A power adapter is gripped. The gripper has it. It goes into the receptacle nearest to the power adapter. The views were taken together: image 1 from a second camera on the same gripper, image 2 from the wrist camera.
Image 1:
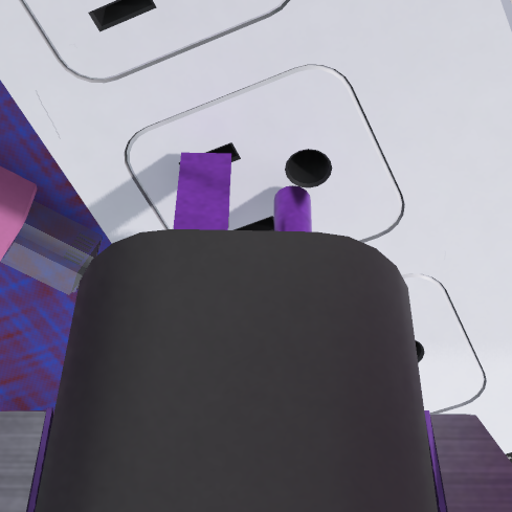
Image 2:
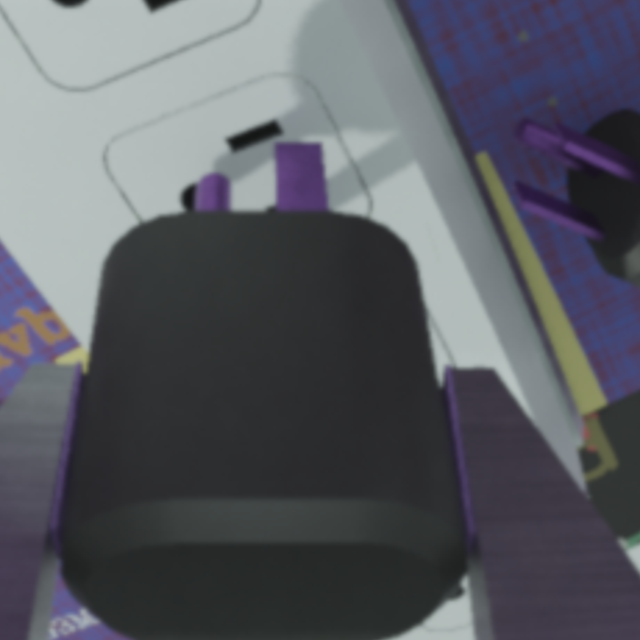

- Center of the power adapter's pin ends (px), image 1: [246, 197]
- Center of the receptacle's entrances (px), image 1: [266, 184]
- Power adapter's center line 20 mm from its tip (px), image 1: [243, 301]
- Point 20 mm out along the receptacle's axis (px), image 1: [267, 284]
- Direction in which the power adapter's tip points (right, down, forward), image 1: [0.01, -0.65, 0.76]
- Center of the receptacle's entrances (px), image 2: [239, 184]
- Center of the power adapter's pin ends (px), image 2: [258, 184]
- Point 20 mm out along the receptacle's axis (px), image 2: [237, 282]
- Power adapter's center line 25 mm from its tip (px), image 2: [260, 309]
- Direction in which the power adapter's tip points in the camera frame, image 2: [-0.02, -0.61, 0.80]
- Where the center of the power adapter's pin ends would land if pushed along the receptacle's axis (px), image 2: [258, 178]
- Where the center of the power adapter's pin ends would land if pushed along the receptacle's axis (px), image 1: [246, 190]
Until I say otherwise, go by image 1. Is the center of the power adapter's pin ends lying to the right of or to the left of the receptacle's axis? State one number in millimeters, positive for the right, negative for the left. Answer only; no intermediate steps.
-2.6
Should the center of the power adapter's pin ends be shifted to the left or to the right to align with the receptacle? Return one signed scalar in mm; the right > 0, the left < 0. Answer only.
2.6
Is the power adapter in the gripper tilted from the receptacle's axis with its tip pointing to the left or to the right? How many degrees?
Right, 1°
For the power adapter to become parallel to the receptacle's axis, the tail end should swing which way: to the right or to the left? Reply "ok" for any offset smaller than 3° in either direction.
ok
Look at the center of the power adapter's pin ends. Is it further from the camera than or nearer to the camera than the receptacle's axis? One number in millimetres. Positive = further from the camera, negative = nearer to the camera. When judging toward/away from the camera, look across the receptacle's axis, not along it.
1.0
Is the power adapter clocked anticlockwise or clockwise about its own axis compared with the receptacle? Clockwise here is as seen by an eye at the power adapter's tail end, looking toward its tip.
Clockwise
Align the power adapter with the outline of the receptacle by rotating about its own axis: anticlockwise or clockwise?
Anticlockwise
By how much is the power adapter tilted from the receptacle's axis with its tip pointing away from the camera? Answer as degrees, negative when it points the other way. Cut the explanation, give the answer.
-1
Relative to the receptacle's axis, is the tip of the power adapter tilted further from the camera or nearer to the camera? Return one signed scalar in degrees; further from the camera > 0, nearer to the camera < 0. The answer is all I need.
-1
